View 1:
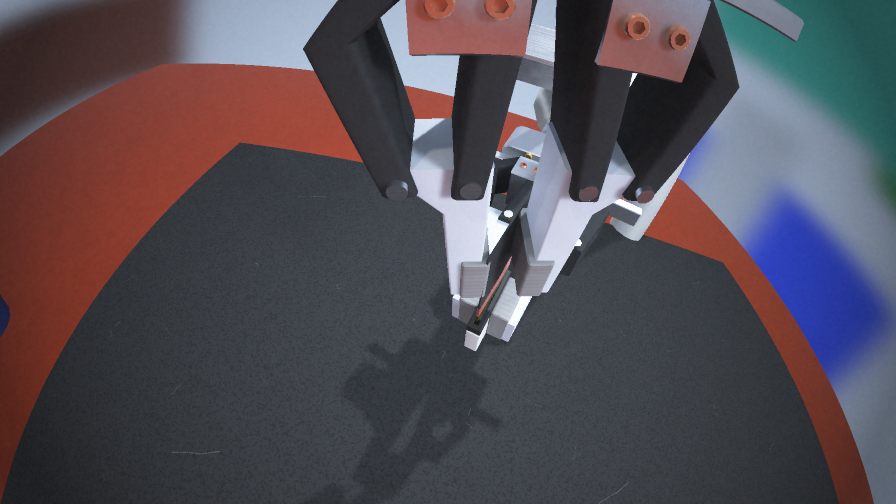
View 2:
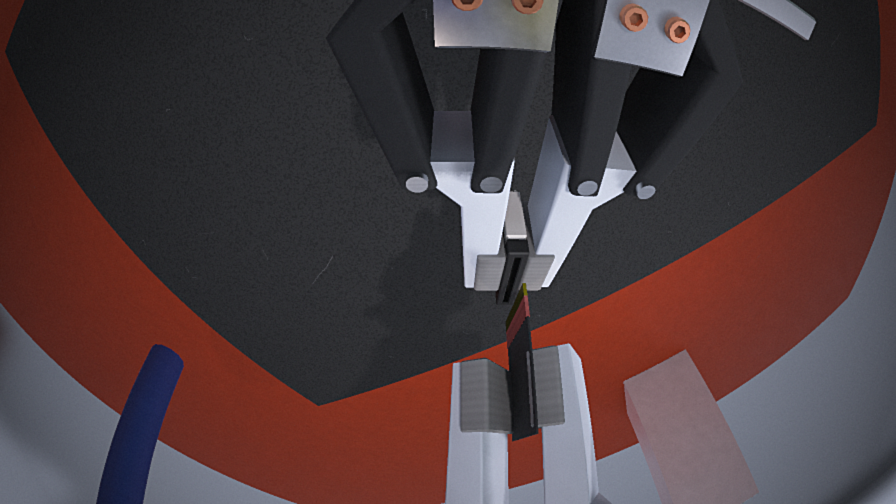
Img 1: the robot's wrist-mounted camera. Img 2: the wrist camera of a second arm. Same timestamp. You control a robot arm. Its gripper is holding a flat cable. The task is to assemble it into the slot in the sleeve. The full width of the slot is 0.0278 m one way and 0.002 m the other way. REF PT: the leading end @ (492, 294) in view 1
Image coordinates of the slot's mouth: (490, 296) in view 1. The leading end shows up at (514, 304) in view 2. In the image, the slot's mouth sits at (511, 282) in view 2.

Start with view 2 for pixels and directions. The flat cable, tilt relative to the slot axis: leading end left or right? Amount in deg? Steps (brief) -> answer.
Leading end at (514, 304)
30 mm back along its center line: (521, 400)
If it were straight, that would be at (521, 400)
The difference has a component of 0.0 px right
At about 3.63 px/mm, that's 0.0 / 3.63 = 0.0 mm
Its back end leans asin(0.0 / 30) = 0° that way
Answer: 0 degrees
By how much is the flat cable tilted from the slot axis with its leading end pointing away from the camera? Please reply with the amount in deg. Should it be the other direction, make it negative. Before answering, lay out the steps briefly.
If it were straight, the flat cable would be seen about 64° from end-on
It's seen about 64° from end-on
Its back end leans 64 - 64 = 0°
Answer: 0
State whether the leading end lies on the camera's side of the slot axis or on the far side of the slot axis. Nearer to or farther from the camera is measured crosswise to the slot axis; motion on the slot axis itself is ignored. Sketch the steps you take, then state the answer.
View 2: leading end at (514, 304), slot at (511, 282)
View 1: leading end at (492, 294), slot at (490, 296)
Let g be the gap along the axis, d the offset away from view 2's camera, and s the offset to the right in view 2
s ≈ 0.5 mm
In view 2 it looks 6.7 mm out along the axis: 0.87 g + 0.49 d = 6.7
In view 1 it looks 1.0 mm out along the axis: 0.49 g - 0.87 d - 0.02 s = 1.0
Solving: g = 6.3 mm, d = 2.4 mm
Answer: Far side
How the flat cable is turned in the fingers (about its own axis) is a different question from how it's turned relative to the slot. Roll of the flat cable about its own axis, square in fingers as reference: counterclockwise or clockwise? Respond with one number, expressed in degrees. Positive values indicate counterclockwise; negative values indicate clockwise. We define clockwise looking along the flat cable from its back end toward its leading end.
-32
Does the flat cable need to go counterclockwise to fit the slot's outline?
Yes
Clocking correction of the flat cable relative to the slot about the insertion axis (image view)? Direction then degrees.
CCW 3 deg
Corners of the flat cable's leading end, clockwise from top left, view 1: (505, 269), (507, 270), (477, 321), (475, 320)
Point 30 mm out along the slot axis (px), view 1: (500, 254)
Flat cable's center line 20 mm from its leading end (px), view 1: (499, 266)
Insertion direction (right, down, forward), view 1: [-0.01, 0.58, 0.82]
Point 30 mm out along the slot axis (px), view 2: (518, 377)
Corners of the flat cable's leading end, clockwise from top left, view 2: (522, 283), (525, 283), (508, 321), (505, 321)
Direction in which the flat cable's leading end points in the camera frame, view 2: [0.01, -0.83, 0.56]
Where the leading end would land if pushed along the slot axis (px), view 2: (513, 286)
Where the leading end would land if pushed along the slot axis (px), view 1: (490, 301)
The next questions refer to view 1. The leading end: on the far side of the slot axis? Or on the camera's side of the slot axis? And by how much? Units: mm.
2.4 mm to the camera's side
